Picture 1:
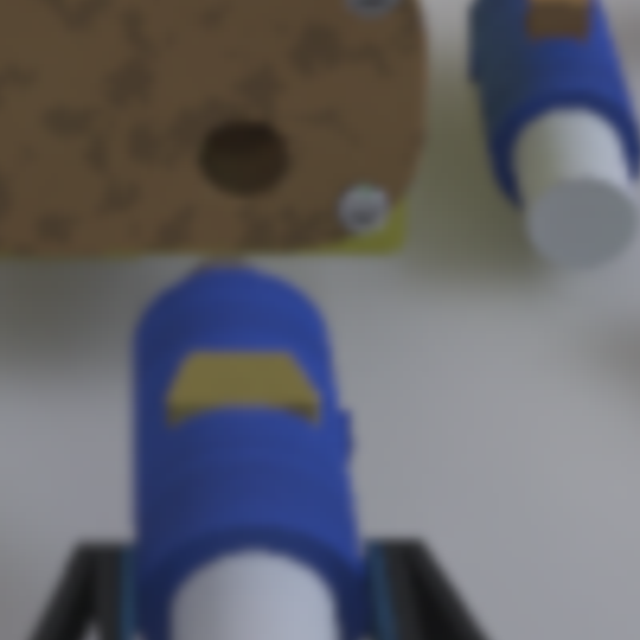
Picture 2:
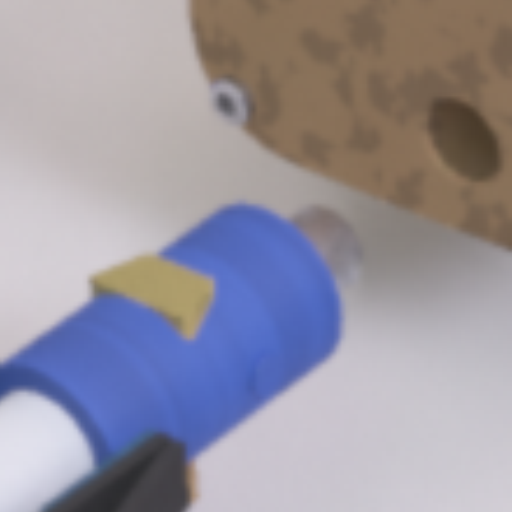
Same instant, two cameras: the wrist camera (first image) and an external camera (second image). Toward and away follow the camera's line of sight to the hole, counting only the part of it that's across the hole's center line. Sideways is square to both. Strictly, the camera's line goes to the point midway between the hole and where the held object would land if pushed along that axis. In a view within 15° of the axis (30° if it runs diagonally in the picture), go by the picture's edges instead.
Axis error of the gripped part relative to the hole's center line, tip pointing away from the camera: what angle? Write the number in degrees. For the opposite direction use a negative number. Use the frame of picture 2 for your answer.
0
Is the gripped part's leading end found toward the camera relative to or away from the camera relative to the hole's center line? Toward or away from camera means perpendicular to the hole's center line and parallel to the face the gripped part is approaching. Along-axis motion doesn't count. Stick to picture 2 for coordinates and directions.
away
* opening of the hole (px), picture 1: [244, 161]
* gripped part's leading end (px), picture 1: [225, 292]
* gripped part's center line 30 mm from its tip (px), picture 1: [245, 538]
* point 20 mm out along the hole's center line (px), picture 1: [258, 291]
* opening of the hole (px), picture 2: [460, 142]
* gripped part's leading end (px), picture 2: [329, 243]
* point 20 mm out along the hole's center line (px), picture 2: [319, 244]
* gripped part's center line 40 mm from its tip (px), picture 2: [28, 461]
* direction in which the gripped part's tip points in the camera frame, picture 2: [0.63, -0.47, 0.62]
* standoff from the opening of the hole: 15.8 mm
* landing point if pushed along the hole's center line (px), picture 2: [440, 163]
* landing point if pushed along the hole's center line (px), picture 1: [217, 190]
